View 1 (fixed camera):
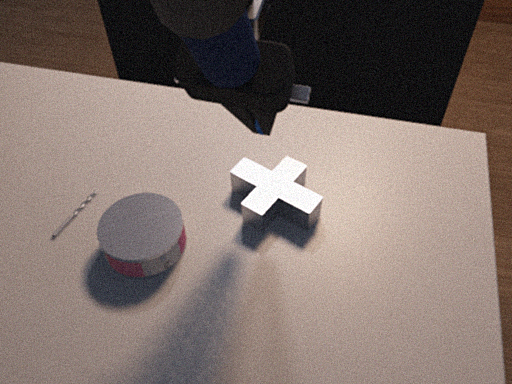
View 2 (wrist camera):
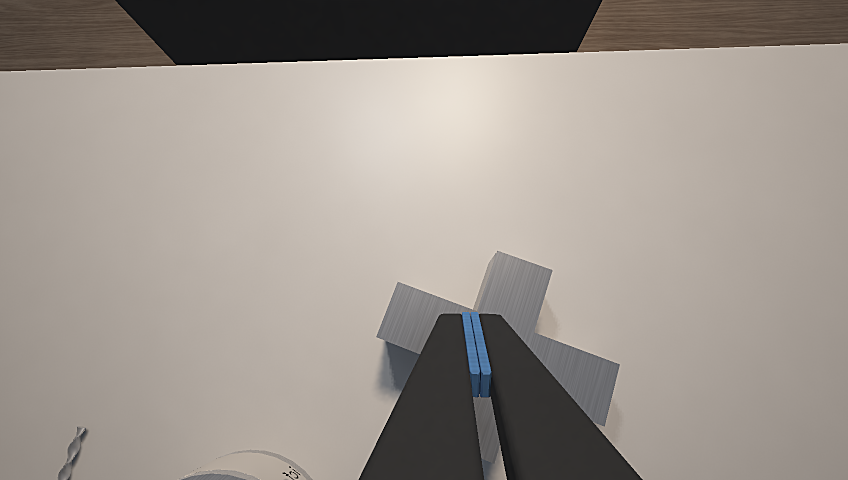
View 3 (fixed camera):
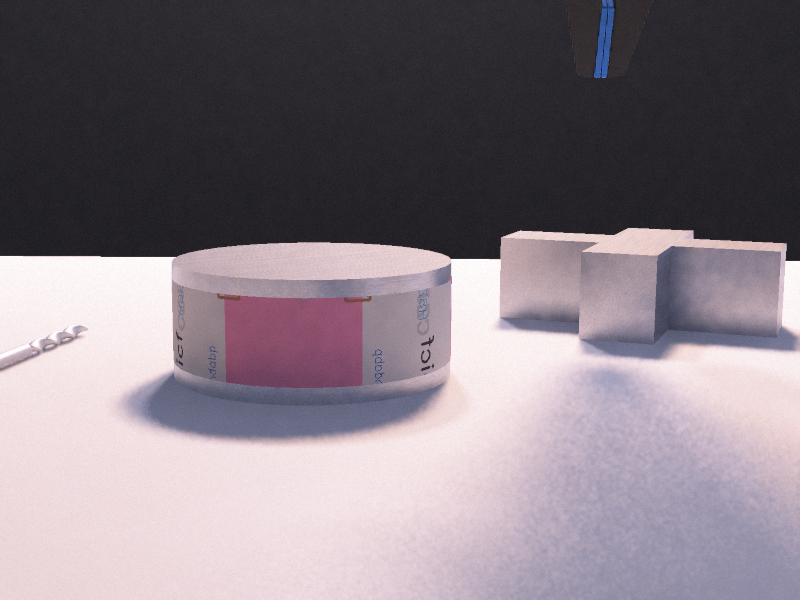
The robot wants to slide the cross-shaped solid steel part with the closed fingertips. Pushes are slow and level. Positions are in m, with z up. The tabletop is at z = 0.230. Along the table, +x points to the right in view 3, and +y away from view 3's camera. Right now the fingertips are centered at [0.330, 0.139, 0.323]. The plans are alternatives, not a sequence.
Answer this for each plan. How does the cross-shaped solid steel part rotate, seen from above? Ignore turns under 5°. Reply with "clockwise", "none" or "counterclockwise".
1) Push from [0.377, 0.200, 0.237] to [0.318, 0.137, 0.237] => counterclockwise
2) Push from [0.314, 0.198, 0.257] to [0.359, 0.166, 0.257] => clockwise
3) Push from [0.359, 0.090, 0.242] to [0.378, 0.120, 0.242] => counterclockwise
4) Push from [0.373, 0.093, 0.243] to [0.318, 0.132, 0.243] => clockwise
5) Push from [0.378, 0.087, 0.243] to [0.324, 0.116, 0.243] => clockwise
